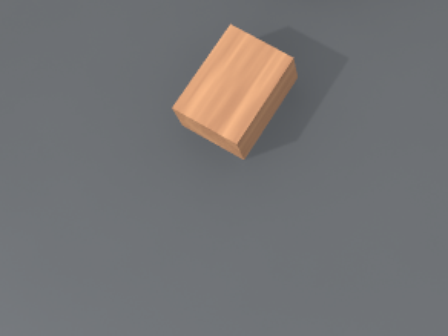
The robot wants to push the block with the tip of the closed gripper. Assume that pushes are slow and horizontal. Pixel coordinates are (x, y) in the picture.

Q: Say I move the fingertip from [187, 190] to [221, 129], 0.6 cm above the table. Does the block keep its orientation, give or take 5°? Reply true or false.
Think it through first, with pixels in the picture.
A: In the picture, it goes mostly up.
The center of mass is at [237, 92].
The push's line passes through the center of mass.
Pushing up, through the center of mass, slides it with almost no turn.
Answer: true
